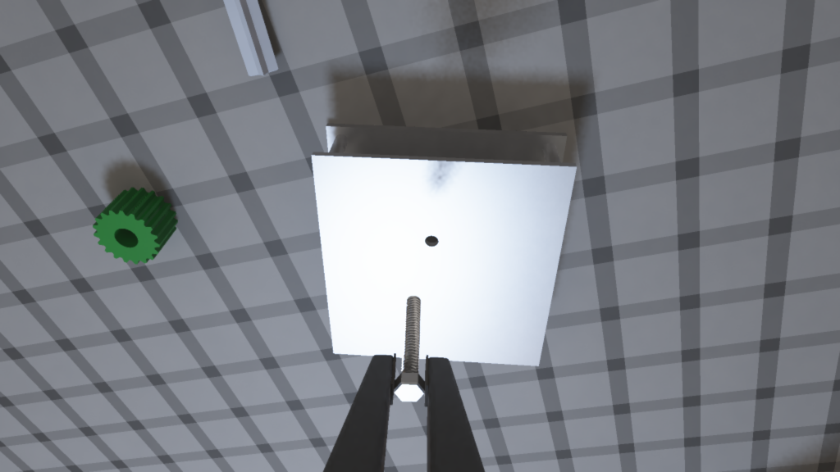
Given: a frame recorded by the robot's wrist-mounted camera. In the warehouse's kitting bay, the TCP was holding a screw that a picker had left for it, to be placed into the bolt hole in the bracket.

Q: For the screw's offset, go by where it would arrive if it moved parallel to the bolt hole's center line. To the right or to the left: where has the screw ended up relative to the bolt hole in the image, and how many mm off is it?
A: To the left, 3.9 mm
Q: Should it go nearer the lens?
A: Yes
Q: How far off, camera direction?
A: 1.5 mm too far from the camera.
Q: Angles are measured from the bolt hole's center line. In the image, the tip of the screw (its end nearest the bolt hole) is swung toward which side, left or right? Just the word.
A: left
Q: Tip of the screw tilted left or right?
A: Left
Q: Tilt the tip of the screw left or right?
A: Right
